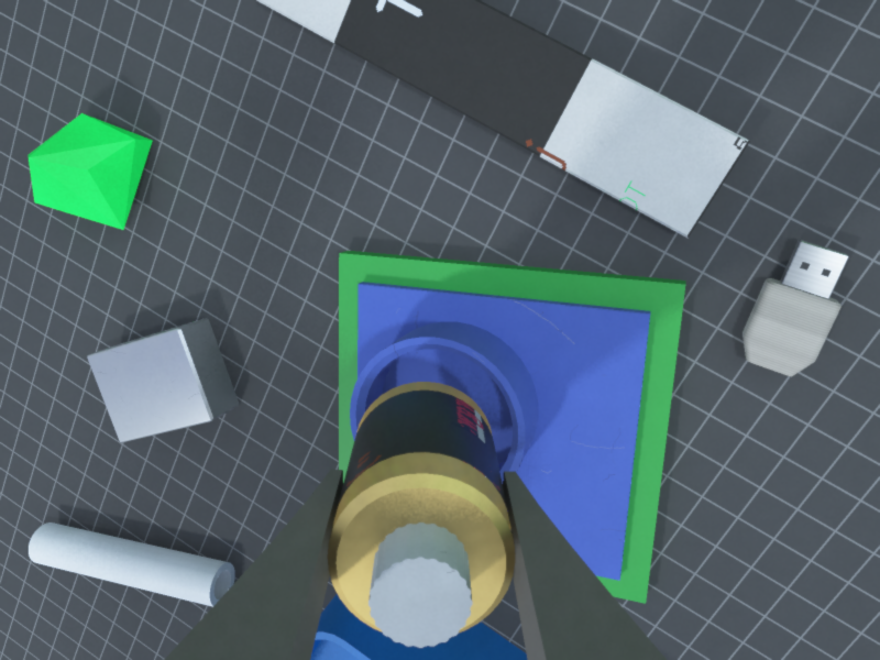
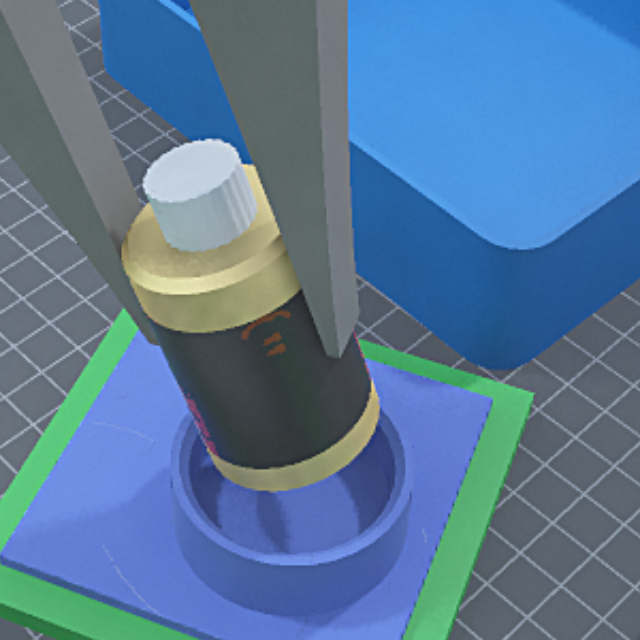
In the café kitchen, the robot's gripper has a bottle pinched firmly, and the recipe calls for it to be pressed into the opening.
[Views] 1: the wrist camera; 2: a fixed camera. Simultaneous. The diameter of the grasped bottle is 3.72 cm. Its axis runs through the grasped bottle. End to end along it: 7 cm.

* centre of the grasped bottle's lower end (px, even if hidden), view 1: x=424, y=443
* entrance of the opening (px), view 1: x=434, y=426
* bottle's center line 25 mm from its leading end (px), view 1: x=423, y=486
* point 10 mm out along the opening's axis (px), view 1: x=422, y=439
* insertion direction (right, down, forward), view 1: [0.31, -0.23, 0.92]
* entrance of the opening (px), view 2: x=292, y=459
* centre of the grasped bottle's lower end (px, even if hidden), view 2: x=295, y=429
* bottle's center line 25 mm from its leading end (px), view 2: x=261, y=344
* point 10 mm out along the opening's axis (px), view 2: x=293, y=431
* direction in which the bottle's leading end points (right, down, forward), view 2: [0.29, 0.77, 0.57]
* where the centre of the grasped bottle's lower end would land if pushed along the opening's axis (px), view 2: x=295, y=453
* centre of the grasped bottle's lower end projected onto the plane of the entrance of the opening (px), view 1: x=434, y=432
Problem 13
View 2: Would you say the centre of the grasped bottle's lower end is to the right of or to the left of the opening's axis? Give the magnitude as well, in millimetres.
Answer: 0.6 mm right
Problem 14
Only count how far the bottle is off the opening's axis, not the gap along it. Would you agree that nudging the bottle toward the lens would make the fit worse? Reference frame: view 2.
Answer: No
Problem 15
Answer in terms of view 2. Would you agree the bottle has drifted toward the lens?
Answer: No
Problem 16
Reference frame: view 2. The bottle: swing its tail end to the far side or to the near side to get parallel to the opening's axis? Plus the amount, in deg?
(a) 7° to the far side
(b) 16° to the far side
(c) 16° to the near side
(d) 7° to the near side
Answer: d
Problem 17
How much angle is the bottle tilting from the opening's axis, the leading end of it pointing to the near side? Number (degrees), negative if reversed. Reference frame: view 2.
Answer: 7
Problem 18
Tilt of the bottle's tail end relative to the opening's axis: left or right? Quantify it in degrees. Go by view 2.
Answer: 17° left
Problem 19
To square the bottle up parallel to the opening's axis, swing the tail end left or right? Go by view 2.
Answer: right
